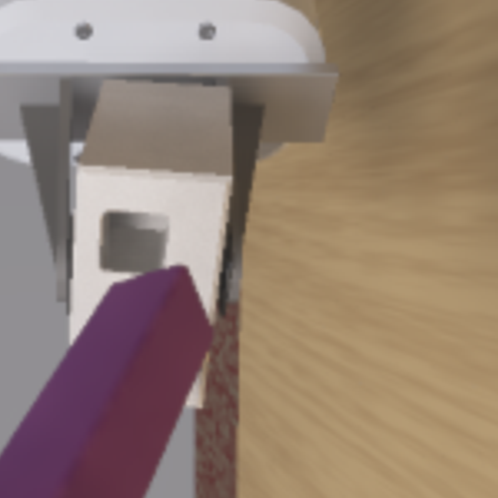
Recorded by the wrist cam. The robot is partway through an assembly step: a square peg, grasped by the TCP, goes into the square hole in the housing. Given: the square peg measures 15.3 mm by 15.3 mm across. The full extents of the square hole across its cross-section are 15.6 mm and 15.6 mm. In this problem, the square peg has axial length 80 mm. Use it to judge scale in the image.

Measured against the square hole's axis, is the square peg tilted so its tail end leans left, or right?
left

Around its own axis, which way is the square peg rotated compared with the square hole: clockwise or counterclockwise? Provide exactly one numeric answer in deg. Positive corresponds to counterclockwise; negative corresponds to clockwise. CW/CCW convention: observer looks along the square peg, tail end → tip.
27

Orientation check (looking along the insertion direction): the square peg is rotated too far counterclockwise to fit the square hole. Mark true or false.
True

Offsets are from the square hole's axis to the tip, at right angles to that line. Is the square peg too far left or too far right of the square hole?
right

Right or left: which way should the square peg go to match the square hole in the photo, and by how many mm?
Left, 7.4 mm

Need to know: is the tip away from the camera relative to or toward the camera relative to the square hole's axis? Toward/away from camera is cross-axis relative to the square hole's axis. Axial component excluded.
toward

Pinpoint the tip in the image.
(161, 312)

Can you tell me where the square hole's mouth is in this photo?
(133, 243)

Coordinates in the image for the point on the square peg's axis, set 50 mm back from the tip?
(76, 470)

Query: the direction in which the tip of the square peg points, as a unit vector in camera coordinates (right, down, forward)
[0.32, -0.52, 0.79]

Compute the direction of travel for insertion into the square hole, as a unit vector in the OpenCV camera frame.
[0.14, -0.55, 0.82]

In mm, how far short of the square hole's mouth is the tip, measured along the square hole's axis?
69.5 mm

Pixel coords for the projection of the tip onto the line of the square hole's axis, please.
(107, 399)

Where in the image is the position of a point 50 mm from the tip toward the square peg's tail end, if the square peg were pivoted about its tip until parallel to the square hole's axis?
(144, 482)

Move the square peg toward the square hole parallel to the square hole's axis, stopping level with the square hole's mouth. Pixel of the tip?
(175, 170)
